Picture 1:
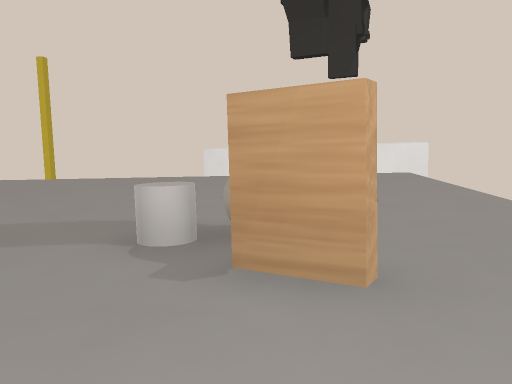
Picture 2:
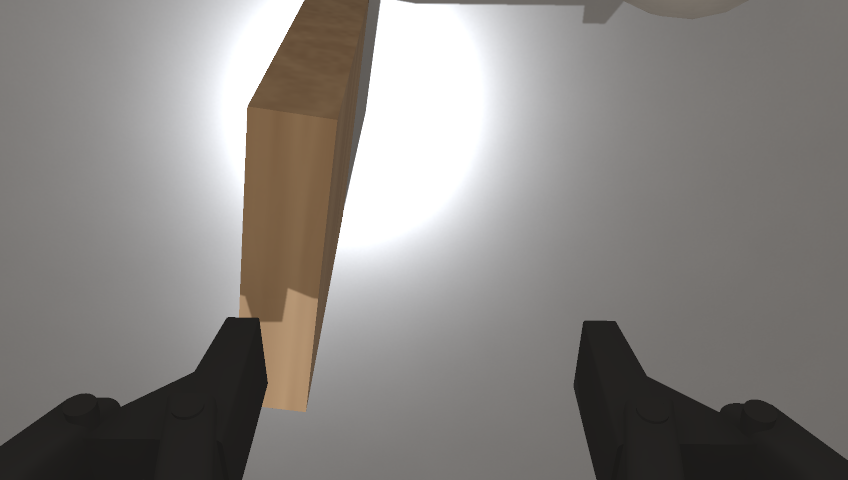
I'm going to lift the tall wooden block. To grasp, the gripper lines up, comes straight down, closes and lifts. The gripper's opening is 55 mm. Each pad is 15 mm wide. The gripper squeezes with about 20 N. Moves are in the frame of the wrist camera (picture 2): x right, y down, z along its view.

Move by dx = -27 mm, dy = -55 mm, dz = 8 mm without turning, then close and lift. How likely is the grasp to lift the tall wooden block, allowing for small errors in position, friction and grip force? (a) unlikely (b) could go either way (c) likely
c

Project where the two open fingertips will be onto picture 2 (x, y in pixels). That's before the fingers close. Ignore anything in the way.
(128, 47) and (424, 50)

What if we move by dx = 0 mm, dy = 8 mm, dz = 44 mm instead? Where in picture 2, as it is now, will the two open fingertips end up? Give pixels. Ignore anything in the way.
(306, 358) and (541, 360)

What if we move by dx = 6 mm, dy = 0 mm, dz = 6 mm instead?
(302, 347) and (603, 350)
